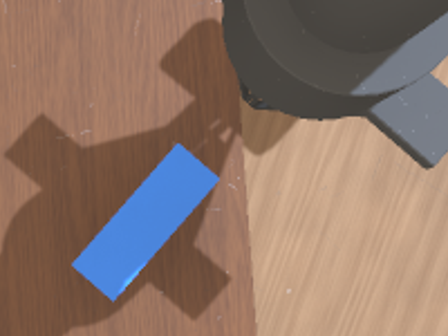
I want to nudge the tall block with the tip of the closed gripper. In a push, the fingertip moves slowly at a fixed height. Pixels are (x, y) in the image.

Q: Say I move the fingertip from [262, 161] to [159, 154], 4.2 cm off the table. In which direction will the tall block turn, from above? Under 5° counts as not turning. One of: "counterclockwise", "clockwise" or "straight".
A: counterclockwise
